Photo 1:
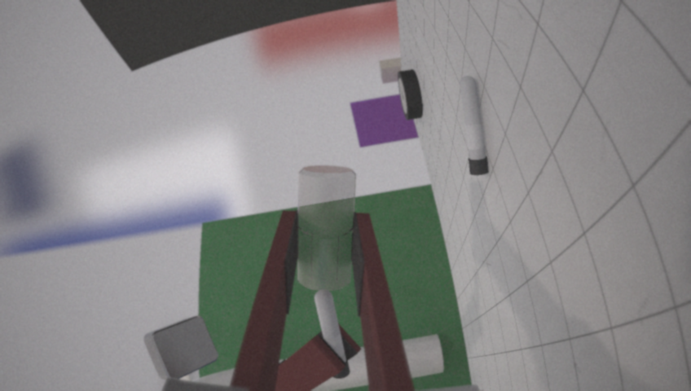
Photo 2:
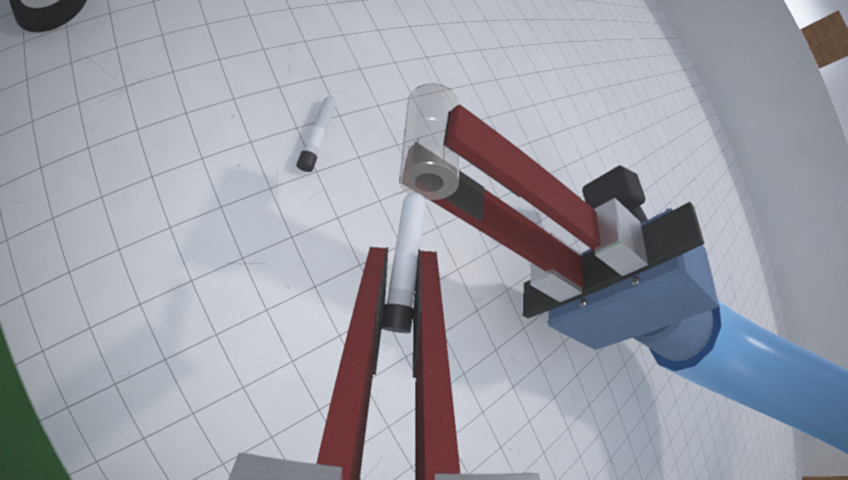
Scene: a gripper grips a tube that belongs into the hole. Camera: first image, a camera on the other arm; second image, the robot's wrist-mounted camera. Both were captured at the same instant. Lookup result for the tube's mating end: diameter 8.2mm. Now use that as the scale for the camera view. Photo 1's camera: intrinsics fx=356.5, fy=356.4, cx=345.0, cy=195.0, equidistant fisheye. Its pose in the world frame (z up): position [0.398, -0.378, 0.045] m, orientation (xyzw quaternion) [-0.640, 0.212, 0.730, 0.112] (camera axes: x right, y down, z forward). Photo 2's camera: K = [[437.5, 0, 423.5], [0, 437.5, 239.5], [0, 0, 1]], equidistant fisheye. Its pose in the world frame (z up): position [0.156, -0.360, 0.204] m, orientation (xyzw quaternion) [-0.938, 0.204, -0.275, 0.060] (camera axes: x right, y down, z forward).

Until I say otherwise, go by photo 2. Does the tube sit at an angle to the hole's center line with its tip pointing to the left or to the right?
Right
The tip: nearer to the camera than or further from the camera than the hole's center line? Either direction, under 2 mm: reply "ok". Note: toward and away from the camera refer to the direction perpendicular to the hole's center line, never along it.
Nearer
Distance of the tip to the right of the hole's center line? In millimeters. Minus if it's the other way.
-4
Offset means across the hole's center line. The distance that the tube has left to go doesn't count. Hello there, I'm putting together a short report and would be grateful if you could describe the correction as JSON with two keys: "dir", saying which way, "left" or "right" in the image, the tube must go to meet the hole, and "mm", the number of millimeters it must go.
{"dir": "right", "mm": 4}
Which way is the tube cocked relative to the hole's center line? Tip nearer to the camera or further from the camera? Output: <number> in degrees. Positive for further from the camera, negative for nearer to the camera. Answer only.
-11.6
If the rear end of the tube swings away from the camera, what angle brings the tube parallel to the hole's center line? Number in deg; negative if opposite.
-11.6
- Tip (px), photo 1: (321, 290)
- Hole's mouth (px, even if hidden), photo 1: (324, 279)
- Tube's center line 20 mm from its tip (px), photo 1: (330, 327)
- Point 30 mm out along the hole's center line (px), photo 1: (323, 336)
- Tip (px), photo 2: (415, 194)
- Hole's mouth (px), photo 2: (428, 182)
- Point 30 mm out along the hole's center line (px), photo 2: (425, 252)
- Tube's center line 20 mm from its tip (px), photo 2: (407, 247)
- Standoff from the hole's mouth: 9 mm
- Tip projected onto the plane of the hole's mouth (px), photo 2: (417, 174)
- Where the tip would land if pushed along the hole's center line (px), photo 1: (322, 272)
